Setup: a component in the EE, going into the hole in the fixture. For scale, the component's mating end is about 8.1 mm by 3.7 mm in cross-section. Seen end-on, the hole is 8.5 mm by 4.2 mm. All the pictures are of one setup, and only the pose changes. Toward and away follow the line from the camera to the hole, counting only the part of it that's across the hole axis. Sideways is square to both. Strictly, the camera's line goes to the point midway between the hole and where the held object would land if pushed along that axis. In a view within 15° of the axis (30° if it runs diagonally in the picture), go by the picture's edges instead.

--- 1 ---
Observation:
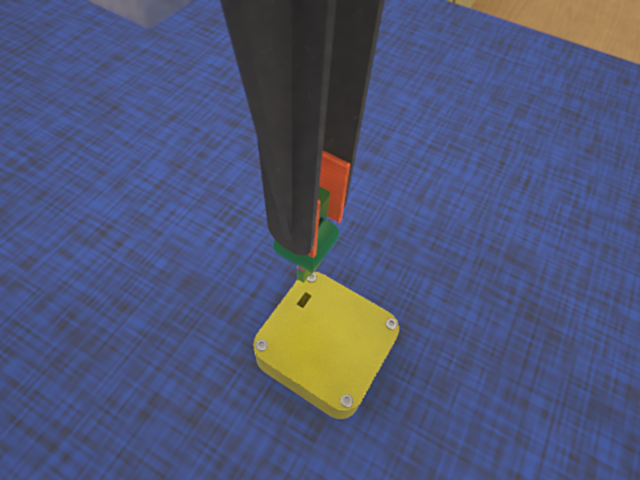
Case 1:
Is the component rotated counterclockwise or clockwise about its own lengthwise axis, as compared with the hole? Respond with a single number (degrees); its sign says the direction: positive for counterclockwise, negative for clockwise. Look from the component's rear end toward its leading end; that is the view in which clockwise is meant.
0

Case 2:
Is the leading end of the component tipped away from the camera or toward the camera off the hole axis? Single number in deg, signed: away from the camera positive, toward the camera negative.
0

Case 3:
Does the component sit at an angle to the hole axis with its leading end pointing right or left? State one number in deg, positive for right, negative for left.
0

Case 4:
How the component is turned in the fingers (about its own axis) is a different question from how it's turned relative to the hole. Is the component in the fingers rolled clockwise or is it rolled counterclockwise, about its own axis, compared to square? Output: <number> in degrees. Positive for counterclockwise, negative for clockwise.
0
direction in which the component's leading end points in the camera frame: [-0.05, 0.54, 0.84]

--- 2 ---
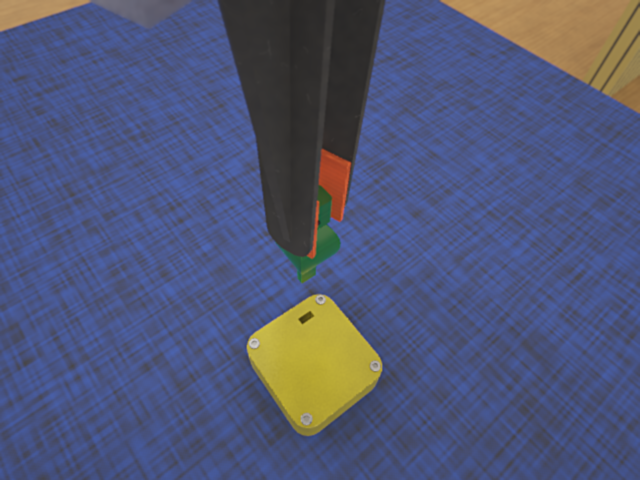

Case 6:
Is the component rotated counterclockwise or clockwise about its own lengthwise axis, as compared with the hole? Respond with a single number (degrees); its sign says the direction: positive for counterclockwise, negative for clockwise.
0

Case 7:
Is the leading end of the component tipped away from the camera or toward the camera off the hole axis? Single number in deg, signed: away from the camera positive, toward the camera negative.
0

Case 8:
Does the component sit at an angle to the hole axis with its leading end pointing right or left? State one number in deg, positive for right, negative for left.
0

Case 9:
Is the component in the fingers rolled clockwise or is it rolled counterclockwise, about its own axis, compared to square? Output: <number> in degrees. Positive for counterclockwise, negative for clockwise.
-21
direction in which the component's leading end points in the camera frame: [-0.03, 0.56, 0.83]

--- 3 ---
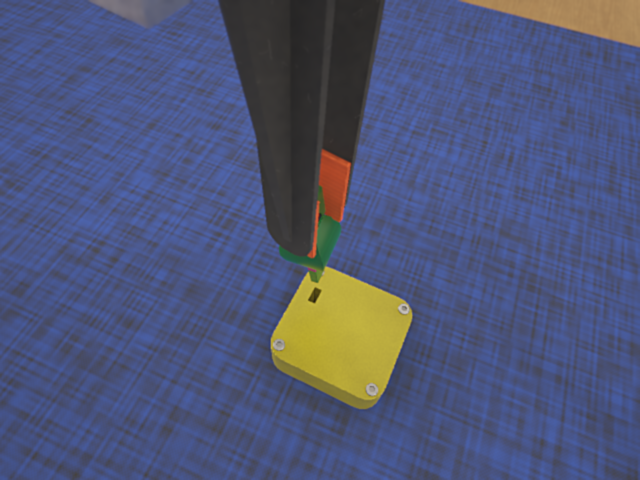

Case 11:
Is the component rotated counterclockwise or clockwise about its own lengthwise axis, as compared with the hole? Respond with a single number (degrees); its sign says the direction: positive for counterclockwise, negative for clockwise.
+3

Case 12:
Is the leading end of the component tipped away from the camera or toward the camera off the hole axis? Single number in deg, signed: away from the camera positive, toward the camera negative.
0

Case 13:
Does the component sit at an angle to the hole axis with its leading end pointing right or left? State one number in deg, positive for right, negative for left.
+8

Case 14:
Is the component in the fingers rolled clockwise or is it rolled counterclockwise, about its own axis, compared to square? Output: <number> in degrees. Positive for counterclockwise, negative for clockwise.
+10
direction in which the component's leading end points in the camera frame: [0.10, 0.55, 0.83]

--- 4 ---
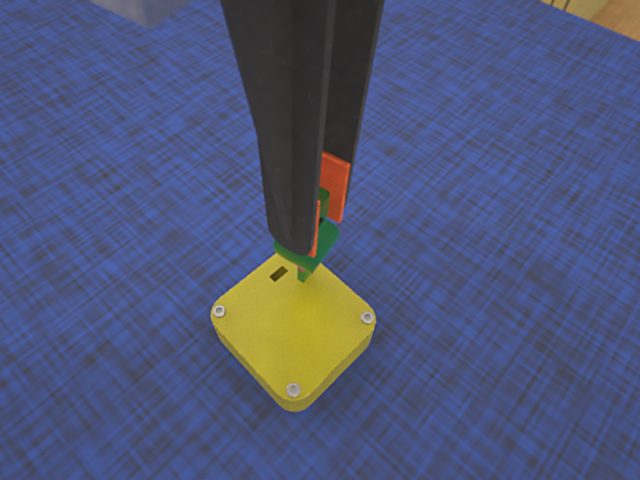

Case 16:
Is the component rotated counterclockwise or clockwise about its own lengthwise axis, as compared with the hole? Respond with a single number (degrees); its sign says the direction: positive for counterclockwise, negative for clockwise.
+13

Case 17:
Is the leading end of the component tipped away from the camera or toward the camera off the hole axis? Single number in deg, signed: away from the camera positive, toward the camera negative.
+1

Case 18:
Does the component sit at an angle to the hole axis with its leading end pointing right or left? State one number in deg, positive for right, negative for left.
-1

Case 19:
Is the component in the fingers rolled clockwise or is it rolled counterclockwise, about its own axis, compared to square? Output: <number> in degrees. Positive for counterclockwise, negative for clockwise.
0
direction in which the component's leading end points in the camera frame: [-0.05, 0.54, 0.84]

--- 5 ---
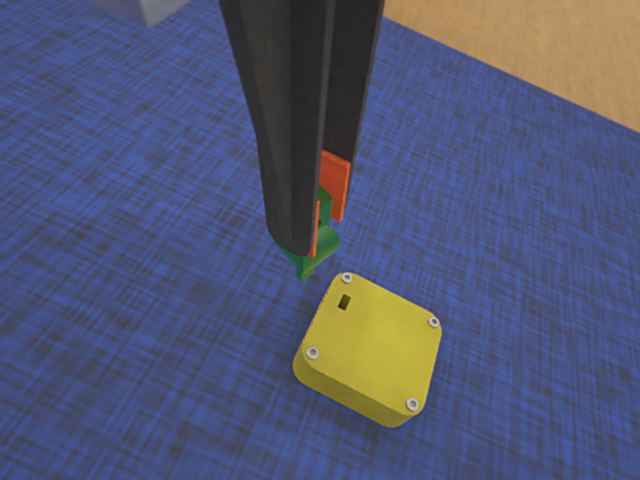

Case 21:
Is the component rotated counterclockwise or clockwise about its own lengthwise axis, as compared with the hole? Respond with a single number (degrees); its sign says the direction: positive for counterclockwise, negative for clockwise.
-25

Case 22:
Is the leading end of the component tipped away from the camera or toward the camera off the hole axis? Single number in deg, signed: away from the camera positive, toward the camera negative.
+9

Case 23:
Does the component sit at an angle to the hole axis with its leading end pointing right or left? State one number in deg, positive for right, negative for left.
+9

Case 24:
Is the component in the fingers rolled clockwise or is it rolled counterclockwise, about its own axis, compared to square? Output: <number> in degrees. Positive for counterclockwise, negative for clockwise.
-16
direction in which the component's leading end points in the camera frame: [-0.05, 0.54, 0.84]

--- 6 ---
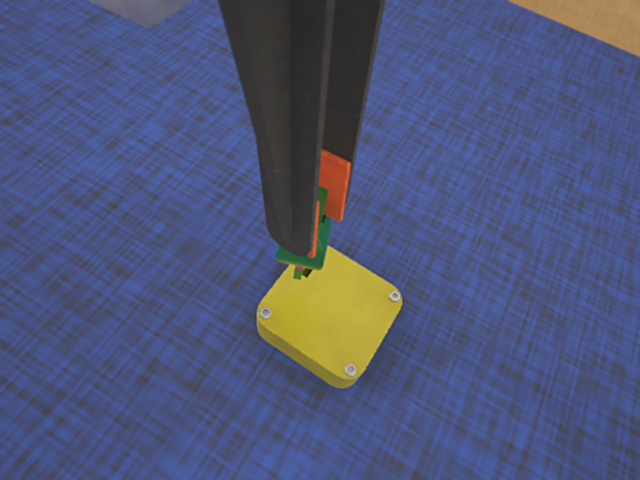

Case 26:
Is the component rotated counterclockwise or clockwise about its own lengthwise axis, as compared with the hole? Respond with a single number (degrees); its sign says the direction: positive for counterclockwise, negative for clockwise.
+22

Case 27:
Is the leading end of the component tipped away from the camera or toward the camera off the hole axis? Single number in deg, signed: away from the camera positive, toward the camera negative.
-1

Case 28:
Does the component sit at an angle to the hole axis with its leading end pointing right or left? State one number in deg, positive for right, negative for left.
0

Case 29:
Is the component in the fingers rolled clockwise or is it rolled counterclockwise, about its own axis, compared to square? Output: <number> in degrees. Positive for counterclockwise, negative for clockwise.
+22
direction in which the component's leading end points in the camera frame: [-0.13, 0.51, 0.85]
